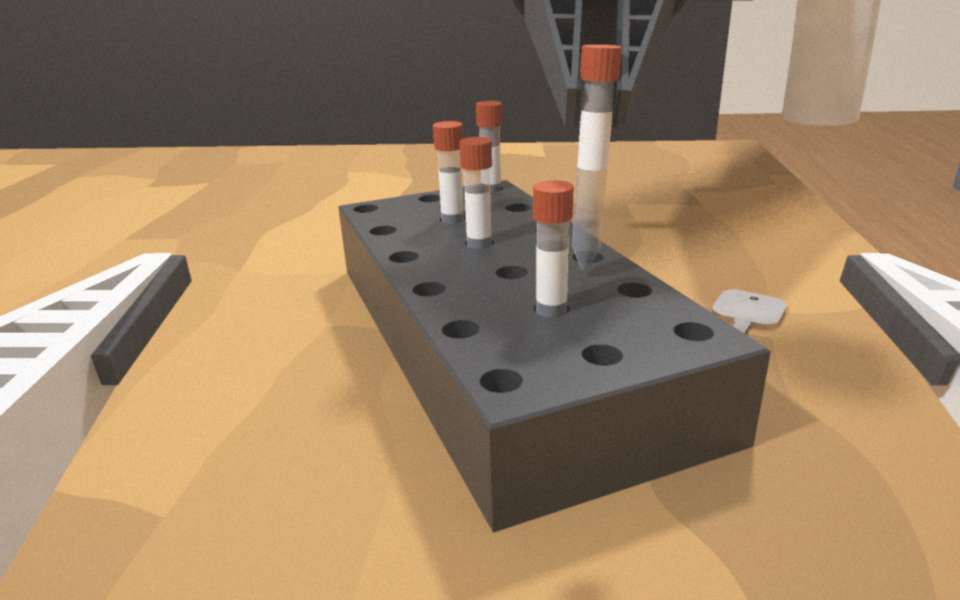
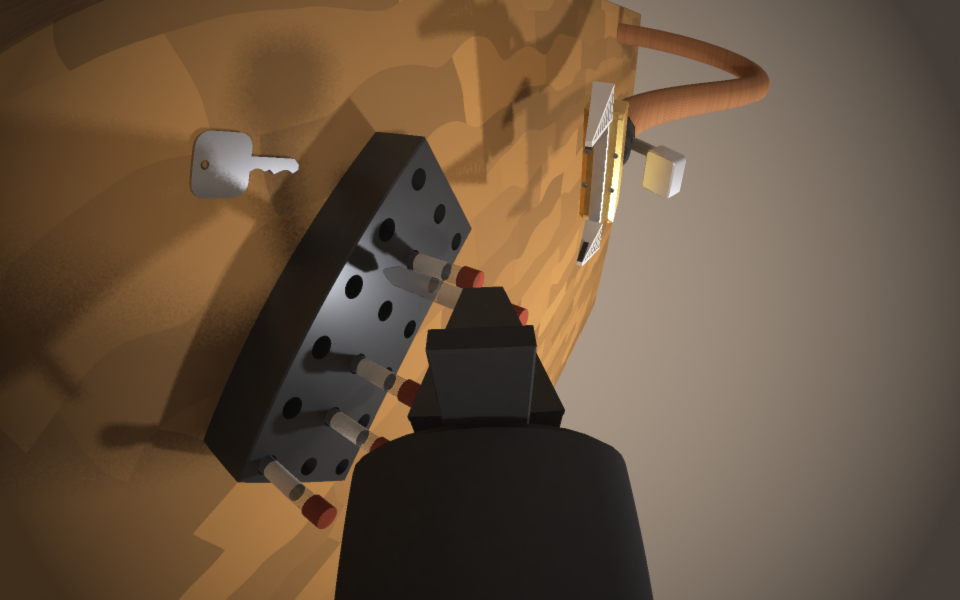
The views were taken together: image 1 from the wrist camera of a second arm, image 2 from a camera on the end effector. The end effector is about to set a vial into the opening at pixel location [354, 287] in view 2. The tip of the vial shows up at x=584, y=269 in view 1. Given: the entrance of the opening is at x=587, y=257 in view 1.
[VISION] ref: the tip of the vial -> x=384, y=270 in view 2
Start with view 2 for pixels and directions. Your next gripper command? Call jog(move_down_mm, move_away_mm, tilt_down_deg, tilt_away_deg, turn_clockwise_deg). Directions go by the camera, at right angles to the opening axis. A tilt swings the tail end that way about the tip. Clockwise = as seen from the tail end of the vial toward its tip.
jog(12.9, -13.4, 0, 3, 0)
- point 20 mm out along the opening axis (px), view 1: x=589, y=208
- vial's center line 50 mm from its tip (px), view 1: x=595, y=131
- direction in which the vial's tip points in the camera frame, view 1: [-0.01, 0.91, 0.42]
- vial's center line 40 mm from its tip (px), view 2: x=448, y=295
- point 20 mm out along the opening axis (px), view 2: x=384, y=300
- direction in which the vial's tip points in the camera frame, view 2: [-0.84, -0.31, 0.43]
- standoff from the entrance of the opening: 3.1 mm
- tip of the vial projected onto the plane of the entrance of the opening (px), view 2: x=379, y=269
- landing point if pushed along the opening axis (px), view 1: x=584, y=276
